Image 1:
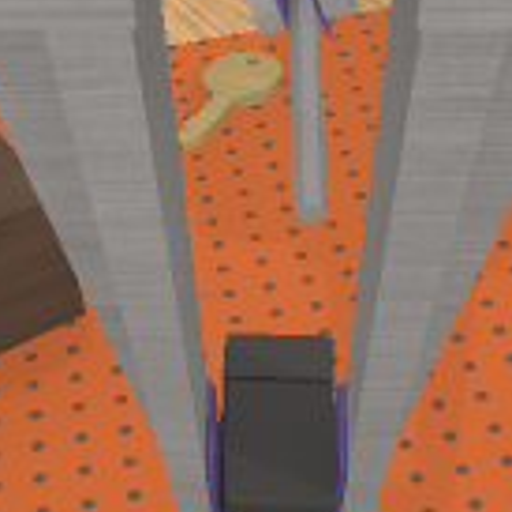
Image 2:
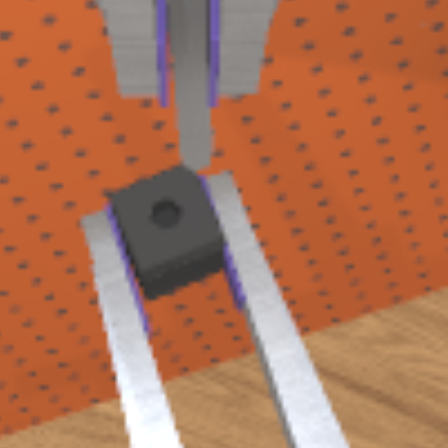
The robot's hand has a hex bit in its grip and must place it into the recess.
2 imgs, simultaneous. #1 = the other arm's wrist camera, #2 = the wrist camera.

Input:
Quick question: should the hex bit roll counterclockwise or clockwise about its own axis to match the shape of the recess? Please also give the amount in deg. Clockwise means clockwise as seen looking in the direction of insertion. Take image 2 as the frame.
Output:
Can't tell exactly from this view: probably between 7° clockwise and 29° counterclockwise. I'd look again from closer, or from another side.

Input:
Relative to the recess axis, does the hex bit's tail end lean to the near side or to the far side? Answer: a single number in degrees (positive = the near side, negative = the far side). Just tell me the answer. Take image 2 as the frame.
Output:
-1

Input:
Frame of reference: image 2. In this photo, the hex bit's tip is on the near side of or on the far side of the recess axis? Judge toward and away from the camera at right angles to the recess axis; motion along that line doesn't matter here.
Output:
far side

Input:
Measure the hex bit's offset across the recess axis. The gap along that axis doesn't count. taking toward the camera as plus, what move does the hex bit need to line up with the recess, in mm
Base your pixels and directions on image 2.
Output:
+1.4 mm
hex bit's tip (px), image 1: (310, 214)
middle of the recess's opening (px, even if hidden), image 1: (275, 359)
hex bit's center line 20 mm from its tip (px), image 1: (307, 105)
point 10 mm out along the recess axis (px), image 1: (275, 296)
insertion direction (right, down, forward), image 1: [0.01, 0.92, -0.38]
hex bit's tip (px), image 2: (196, 156)
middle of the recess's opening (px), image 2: (166, 214)
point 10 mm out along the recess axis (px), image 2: (164, 196)
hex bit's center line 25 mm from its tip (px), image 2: (192, 90)
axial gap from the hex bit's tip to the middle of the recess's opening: 23.8 mm
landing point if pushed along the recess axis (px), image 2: (197, 203)
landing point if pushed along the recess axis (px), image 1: (313, 359)
